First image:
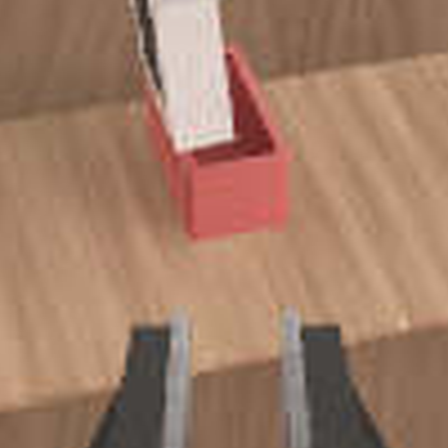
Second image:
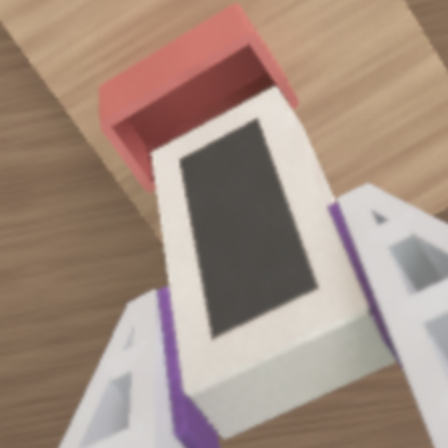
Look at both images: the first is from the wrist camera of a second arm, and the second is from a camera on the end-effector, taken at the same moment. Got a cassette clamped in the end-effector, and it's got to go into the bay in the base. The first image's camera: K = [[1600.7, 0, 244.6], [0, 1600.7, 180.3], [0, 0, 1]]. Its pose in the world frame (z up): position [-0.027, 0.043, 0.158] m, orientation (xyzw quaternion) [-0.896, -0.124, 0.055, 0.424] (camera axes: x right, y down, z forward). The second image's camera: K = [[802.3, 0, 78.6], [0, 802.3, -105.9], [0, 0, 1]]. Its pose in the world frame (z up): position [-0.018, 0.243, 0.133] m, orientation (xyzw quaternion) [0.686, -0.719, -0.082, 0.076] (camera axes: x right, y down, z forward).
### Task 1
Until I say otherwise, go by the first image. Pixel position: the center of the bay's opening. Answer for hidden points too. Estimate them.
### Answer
(214, 107)
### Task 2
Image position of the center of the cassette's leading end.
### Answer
(187, 105)
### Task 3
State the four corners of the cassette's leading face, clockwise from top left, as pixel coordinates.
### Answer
(147, 73), (196, 62), (231, 140), (178, 152)
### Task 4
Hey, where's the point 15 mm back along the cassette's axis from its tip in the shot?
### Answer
(175, 19)
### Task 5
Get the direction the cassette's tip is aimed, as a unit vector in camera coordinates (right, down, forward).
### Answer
[0.10, 0.79, 0.61]
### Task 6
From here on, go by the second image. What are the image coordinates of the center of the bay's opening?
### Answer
(199, 114)
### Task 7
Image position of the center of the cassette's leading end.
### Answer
(226, 137)
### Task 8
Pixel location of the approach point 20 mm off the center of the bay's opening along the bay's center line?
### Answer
(220, 185)
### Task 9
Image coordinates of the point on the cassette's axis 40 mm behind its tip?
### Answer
(287, 356)
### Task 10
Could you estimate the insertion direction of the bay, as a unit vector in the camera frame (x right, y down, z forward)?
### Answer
[0.00, -0.22, 0.98]
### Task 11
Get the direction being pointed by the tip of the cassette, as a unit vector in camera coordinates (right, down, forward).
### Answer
[0.00, -0.33, 0.95]
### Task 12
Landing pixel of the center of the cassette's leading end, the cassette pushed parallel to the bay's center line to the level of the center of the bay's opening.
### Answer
(223, 130)
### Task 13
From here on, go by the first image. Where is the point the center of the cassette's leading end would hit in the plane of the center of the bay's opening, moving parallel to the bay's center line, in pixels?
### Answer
(188, 118)
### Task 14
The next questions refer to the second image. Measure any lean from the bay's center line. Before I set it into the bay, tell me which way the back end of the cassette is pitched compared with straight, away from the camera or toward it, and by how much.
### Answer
Away from the camera by 6°
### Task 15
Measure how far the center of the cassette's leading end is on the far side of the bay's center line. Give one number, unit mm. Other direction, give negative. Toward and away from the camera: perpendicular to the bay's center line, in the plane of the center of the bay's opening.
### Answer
4
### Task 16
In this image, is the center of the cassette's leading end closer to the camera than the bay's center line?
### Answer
no
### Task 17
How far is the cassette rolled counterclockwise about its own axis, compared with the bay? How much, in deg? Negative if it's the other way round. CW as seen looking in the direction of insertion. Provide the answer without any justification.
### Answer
-1
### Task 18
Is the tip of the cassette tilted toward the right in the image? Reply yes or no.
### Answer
yes
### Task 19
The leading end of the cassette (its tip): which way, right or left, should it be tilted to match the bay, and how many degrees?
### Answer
Left, 2°
